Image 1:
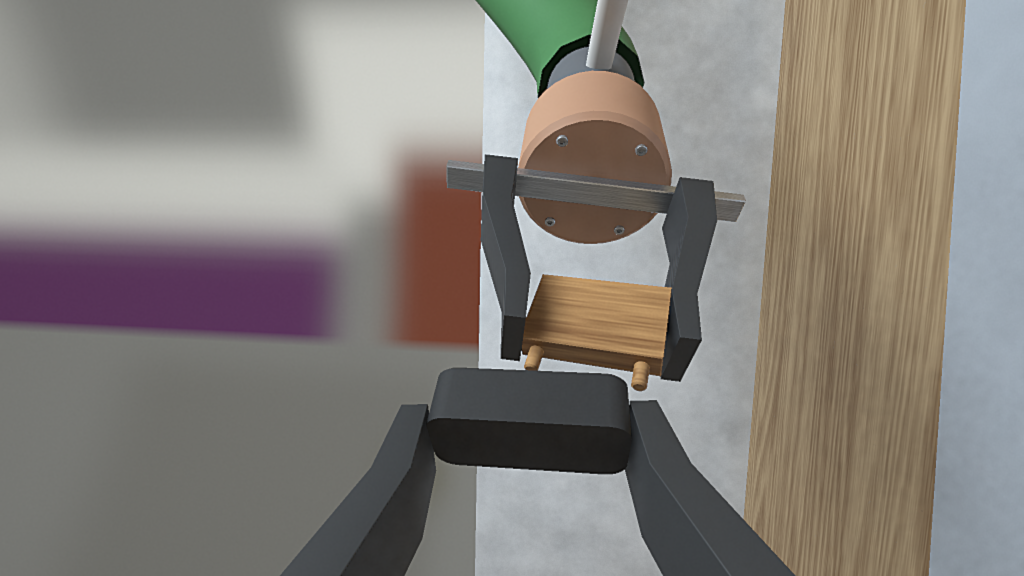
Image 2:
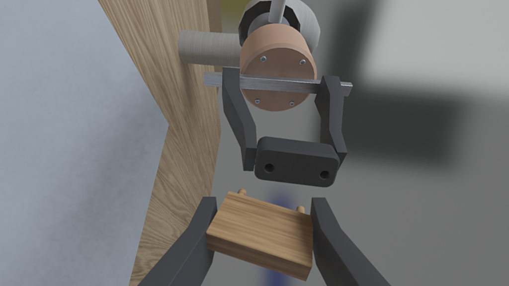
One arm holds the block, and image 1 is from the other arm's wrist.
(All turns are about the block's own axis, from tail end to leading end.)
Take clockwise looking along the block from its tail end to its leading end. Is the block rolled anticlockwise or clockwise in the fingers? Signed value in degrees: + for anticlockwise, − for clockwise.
-12
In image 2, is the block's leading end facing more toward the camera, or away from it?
Away
